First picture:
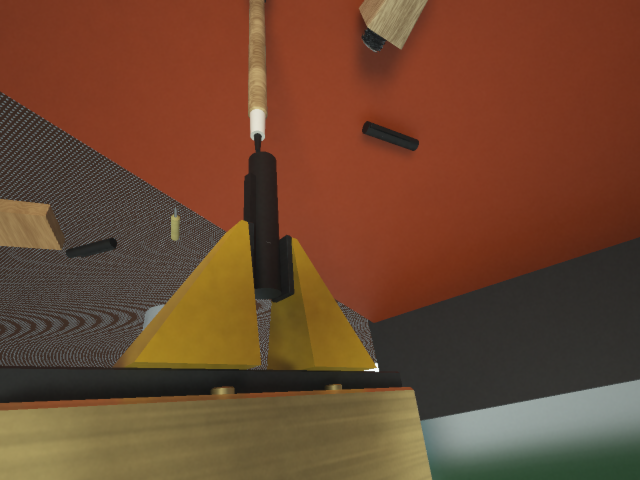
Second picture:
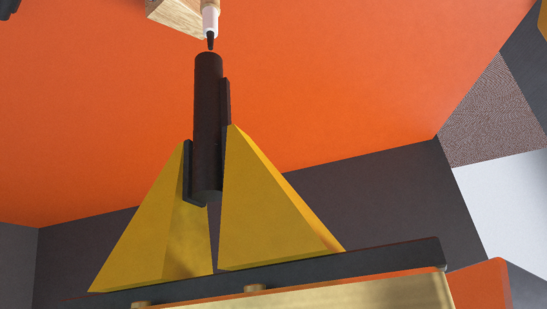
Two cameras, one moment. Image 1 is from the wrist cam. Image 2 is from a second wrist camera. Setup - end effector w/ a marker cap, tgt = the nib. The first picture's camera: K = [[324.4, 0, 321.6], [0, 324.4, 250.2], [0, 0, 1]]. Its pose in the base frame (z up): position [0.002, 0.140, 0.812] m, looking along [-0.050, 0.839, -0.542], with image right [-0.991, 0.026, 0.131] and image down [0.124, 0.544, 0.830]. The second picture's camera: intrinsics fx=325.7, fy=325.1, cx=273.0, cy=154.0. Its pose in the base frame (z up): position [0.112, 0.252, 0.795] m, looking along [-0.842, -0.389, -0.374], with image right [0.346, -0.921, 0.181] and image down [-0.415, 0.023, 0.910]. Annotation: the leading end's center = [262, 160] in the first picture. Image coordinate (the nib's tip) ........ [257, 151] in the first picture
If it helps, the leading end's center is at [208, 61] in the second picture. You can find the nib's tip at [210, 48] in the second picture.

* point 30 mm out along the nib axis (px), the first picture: [258, 215]
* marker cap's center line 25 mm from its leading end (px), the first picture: [263, 214]
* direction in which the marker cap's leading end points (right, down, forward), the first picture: [-0.09, -0.89, 0.45]
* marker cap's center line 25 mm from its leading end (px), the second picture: [209, 116]
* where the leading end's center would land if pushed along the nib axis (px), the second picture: [208, 51]
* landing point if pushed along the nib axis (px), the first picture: [262, 151]
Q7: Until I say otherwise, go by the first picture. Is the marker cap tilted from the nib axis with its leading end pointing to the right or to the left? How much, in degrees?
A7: 0°
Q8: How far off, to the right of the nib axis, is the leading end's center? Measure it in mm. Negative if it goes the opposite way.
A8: +1.8
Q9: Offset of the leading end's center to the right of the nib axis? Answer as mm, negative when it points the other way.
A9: +1.8
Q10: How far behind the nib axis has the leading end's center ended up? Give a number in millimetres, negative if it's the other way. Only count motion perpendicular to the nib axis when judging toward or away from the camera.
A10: +0.1
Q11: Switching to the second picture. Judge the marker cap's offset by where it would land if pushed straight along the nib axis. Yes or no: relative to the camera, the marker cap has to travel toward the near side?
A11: Yes
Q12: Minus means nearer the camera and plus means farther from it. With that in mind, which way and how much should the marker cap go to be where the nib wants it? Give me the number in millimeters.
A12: -1.6 mm
